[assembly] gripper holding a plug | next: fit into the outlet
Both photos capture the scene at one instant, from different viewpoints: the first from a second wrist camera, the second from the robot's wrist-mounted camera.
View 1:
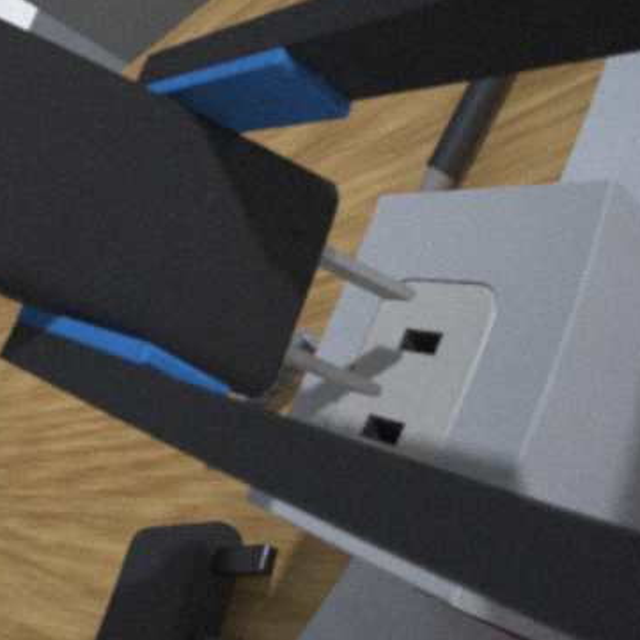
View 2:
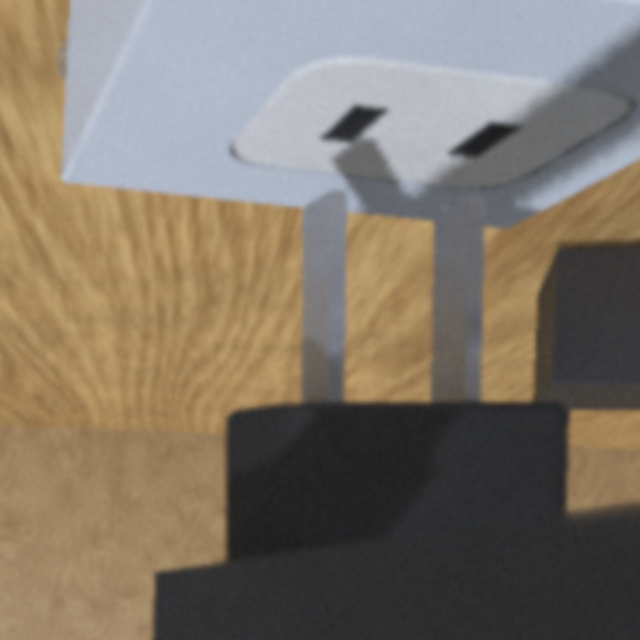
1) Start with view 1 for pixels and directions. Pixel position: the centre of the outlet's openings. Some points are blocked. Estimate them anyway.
[401, 385]

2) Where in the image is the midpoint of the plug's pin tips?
[386, 343]

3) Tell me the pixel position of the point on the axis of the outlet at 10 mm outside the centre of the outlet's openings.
[352, 355]

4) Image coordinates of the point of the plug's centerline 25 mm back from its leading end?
[230, 268]

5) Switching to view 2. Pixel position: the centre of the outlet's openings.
[419, 132]

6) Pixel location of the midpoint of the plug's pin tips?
[392, 199]

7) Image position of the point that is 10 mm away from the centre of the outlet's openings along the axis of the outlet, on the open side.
[413, 241]

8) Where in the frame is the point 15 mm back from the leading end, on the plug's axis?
[389, 370]

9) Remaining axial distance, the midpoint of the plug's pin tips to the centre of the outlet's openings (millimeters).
7 mm

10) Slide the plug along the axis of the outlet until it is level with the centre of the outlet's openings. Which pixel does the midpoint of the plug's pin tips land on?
[396, 119]

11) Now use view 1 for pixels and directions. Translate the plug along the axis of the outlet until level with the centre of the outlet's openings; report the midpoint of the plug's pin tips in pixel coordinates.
[420, 365]

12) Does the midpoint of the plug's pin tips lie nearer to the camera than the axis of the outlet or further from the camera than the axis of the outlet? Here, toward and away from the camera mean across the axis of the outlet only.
Nearer

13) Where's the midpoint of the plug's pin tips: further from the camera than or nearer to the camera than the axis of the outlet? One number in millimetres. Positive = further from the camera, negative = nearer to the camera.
-1

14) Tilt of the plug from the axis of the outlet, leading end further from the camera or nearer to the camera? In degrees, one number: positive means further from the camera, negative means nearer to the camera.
-4

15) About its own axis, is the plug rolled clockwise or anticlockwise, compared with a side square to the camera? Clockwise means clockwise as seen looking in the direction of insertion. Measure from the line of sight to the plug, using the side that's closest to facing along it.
Anticlockwise

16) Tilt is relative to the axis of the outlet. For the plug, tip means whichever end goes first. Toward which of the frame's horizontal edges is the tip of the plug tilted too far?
Toward the top edge

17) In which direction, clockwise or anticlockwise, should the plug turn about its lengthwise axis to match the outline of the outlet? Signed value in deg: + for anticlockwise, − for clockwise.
0
